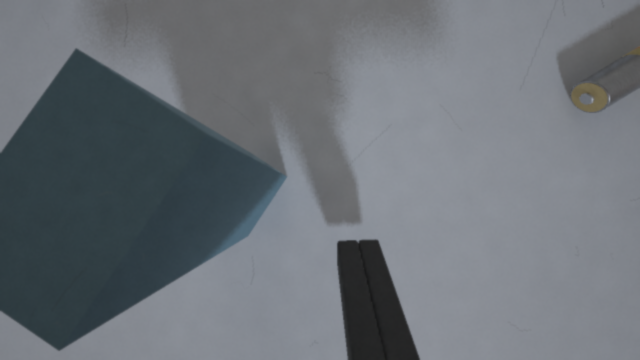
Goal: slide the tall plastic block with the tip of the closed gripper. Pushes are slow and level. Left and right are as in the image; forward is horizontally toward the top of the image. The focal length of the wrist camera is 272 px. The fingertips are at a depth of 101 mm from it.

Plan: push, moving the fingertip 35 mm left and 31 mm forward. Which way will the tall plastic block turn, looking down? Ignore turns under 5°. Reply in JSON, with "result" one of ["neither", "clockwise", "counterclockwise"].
{"result": "counterclockwise"}

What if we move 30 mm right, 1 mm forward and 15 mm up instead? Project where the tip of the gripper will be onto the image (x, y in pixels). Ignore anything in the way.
(459, 261)

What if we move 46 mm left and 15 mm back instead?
(232, 294)

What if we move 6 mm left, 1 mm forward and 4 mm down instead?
(340, 248)
